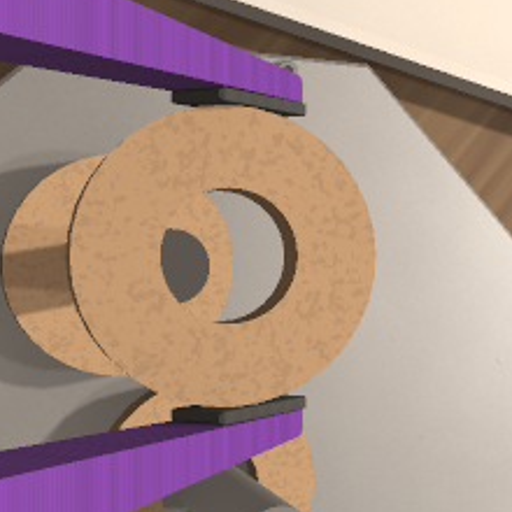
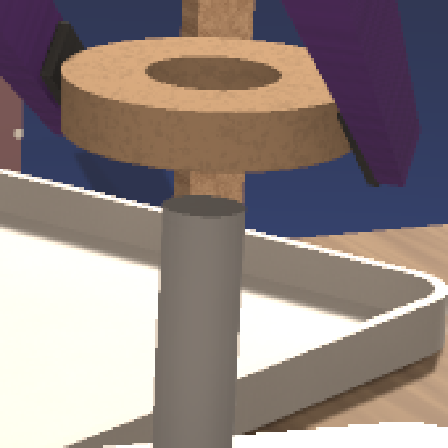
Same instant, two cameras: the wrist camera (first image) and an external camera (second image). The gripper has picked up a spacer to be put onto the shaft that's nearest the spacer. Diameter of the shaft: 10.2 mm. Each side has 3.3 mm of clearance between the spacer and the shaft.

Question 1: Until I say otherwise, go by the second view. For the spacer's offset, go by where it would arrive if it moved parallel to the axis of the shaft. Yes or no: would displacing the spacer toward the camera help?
Yes

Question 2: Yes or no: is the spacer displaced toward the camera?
No

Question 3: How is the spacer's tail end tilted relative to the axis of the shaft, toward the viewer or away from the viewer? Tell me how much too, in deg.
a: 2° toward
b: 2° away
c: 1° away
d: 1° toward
a

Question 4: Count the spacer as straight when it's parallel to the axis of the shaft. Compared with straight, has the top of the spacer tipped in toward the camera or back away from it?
It has tipped 2 degrees in toward the camera.

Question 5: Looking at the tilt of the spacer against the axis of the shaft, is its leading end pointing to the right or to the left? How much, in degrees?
right, 1°
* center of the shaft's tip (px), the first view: x=171, y=266
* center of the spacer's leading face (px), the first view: x=219, y=256
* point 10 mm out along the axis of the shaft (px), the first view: x=185, y=267
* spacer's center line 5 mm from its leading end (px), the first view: x=226, y=255
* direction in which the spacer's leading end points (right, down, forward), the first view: [-0.41, 0.00, 0.91]
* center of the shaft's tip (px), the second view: x=204, y=205
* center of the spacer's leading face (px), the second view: x=211, y=131
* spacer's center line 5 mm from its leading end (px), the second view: x=212, y=92
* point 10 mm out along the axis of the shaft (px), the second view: x=208, y=126
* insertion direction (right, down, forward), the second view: [-0.06, 0.96, 0.29]
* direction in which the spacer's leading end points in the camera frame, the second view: [-0.04, 0.95, 0.32]
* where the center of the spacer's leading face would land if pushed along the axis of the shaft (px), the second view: x=208, y=195
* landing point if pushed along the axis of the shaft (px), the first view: x=206, y=256

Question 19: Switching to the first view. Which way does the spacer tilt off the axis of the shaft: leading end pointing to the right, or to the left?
right

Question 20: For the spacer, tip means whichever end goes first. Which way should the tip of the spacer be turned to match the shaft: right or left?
Left
